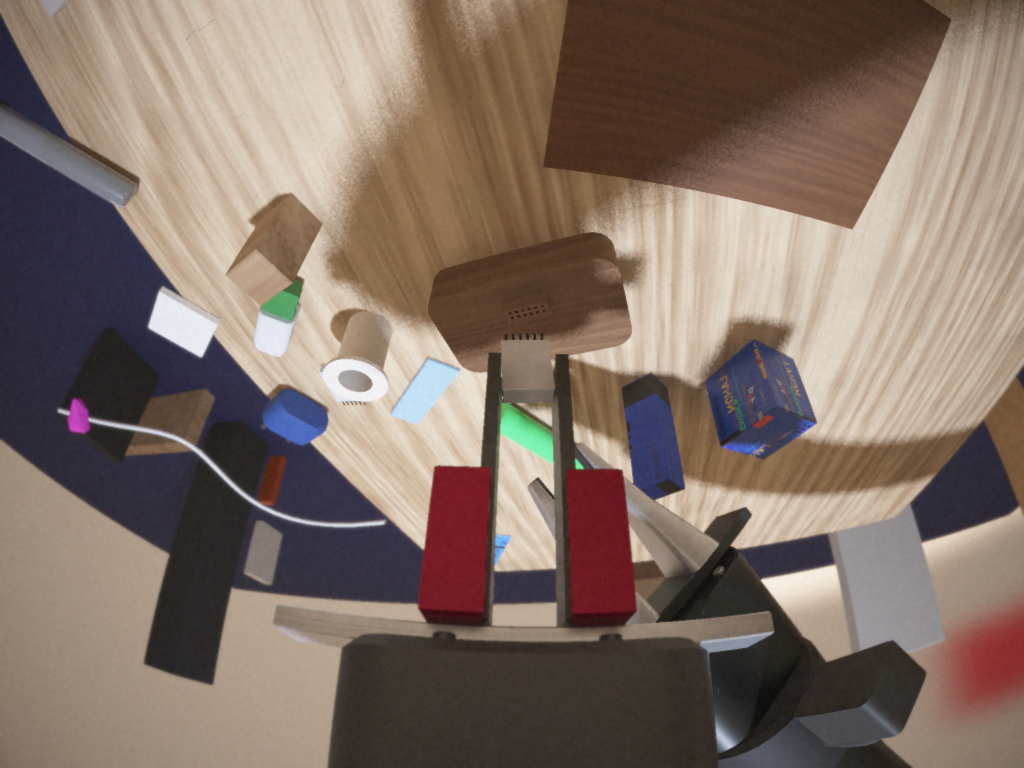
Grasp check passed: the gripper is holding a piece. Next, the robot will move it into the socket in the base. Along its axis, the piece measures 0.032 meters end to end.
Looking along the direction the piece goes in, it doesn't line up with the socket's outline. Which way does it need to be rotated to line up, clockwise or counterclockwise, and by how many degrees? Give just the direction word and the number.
counterclockwise 19
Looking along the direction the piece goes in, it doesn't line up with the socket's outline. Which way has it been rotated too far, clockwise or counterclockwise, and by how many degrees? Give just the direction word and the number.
clockwise 19
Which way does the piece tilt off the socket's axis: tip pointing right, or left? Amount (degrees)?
Left, 3 degrees
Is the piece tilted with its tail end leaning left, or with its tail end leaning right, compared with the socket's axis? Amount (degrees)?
Right, 3 degrees
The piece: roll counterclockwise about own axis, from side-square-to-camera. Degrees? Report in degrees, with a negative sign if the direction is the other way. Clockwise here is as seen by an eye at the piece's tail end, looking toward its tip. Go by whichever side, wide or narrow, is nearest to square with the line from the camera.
-5
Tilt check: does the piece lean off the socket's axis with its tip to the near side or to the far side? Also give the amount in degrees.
Far side, 11 degrees
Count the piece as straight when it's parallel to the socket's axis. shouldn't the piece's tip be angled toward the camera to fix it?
yes
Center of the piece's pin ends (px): (523, 337)
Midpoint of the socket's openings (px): (527, 312)
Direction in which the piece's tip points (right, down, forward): [-0.03, -0.65, 0.76]
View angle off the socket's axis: 44 degrees
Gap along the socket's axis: 13.8 mm
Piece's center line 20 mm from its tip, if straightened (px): (523, 380)
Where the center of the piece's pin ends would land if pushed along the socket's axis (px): (524, 310)
